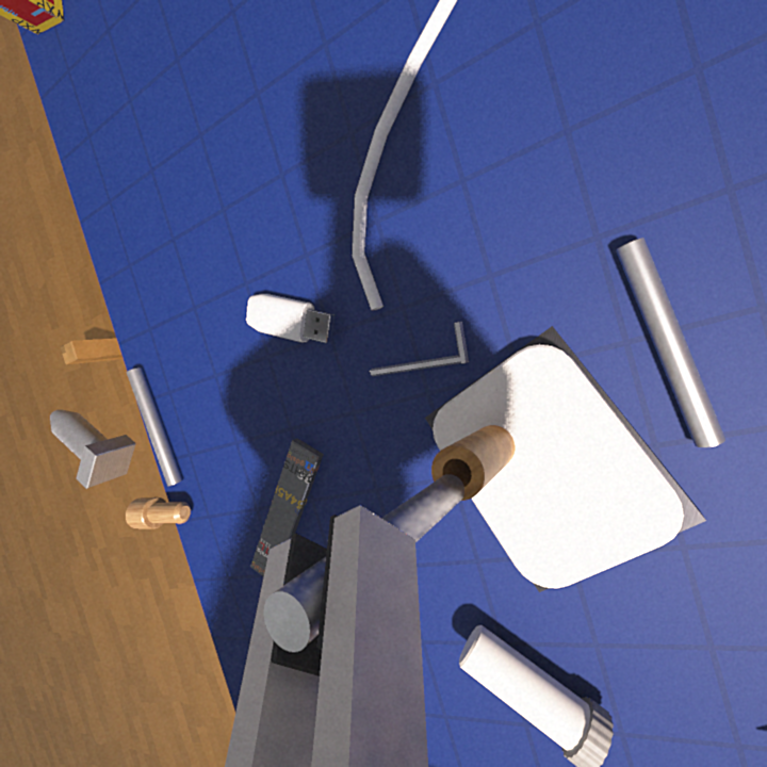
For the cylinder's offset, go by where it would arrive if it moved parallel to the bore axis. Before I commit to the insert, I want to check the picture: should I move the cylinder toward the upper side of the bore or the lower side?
Move it toward the upper side in the picture.
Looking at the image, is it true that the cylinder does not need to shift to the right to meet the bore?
No
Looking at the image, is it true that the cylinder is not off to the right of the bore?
Yes
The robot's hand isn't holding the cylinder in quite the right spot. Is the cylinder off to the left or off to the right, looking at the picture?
It's off to the left.
